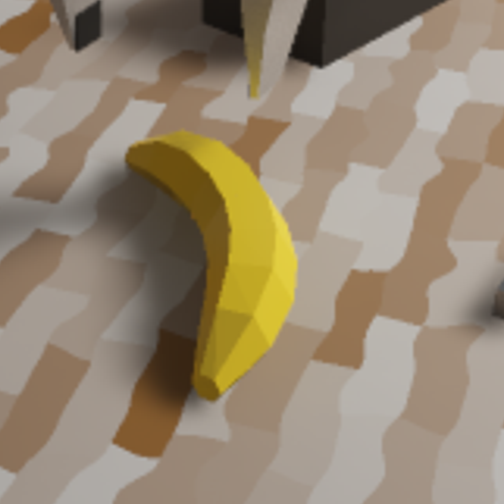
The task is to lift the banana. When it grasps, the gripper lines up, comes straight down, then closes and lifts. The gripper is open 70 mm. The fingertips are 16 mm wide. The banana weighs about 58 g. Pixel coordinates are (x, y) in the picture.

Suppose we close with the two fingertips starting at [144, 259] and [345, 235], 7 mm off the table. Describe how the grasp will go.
It's held firmly, and lifts cleanly.
